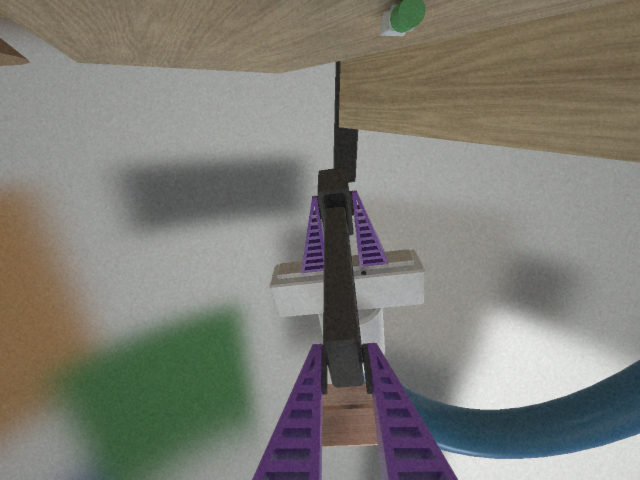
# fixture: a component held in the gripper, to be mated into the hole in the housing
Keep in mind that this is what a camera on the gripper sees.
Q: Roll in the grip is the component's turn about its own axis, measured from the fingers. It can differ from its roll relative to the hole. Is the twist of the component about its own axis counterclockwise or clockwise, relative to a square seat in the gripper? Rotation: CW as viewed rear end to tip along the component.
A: counterclockwise
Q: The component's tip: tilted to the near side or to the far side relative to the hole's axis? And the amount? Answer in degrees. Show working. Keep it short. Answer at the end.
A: Tip at x=337, y=227
50 mm back along its center line: x=339, y=272
If it were straight, that would be at x=339, y=272
The difference has a component of 0.3 px to the near side
At about 1.26 px/mm, that's 0.3 / 1.26 = 0.2 mm
Its rear end leans asin(0.2 / 50) = 0° that way
Answer: 0°
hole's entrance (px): x=336, y=214
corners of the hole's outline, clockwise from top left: x=322, y=195, x=344, y=193, x=348, y=231, x=329, y=234
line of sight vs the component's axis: 33°
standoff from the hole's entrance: 19.0 mm
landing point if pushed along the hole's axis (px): x=336, y=213
